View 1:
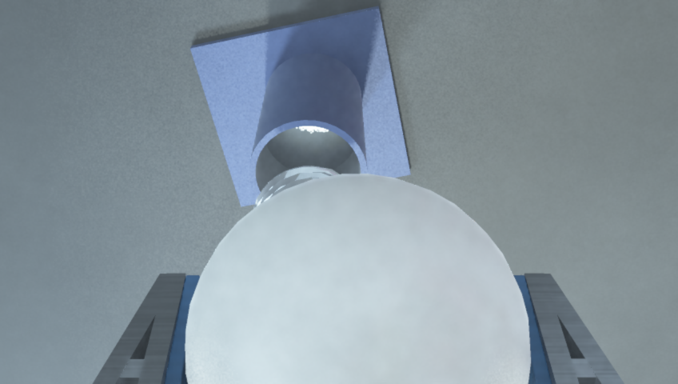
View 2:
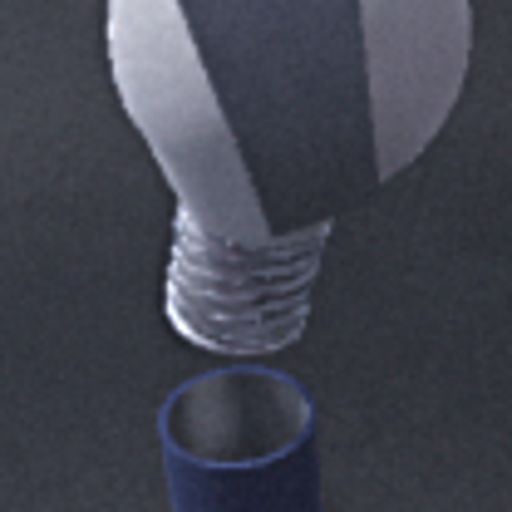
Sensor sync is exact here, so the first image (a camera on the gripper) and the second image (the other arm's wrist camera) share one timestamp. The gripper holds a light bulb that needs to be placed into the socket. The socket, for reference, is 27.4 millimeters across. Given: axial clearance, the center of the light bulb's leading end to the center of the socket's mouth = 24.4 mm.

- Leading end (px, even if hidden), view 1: (306, 216)
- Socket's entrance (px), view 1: (308, 174)
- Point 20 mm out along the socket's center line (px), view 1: (305, 214)
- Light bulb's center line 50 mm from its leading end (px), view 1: (347, 319)
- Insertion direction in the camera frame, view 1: [0.00, -0.49, 0.87]
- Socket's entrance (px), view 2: (236, 415)
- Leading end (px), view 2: (236, 310)
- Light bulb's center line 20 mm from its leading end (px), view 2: (252, 224)
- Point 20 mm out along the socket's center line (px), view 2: (227, 330)
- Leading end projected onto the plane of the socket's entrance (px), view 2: (246, 414)
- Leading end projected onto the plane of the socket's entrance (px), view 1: (309, 168)
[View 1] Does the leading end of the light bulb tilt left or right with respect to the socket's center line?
Left
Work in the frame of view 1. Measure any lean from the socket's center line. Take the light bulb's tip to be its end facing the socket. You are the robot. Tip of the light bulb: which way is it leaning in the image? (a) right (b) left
b
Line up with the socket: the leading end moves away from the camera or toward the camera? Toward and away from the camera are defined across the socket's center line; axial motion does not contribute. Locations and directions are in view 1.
Away
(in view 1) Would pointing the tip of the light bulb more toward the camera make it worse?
No
